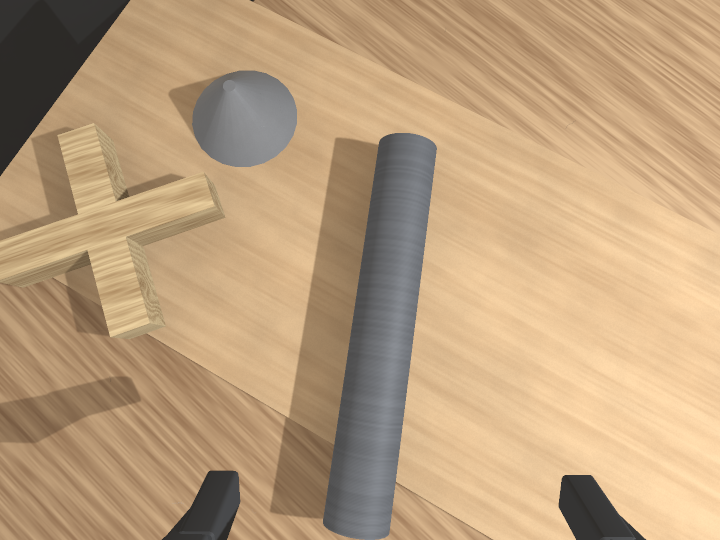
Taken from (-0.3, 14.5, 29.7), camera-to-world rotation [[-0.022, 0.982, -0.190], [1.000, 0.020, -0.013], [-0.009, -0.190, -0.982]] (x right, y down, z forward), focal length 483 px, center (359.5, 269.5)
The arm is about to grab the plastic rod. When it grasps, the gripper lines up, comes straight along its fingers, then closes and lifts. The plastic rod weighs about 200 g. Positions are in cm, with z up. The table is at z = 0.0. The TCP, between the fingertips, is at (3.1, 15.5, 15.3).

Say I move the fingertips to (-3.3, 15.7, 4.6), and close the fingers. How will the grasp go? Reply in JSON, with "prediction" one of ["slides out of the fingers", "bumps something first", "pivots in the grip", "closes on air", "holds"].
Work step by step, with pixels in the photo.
Open fingertips: (303, 306) and (474, 307)
Their height above the table: 4.6 cm
Way in: clear.
Between the pads: nothing. They close 1.0 cm short of it.
Answer: {"prediction": "closes on air"}
